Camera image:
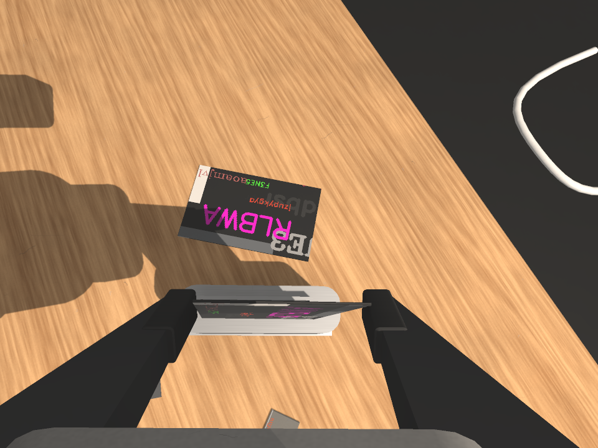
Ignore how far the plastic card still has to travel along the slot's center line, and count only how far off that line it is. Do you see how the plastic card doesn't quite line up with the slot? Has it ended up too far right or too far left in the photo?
It's ended up too far right.
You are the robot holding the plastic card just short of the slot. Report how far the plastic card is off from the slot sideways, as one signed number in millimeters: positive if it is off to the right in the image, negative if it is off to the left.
+2.1 mm
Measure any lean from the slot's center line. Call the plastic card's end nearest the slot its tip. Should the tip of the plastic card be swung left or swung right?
It should be swung right.
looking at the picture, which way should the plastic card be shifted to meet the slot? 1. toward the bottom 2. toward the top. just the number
2
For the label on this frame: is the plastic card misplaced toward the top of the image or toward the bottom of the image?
Bottom
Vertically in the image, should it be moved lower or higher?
Higher
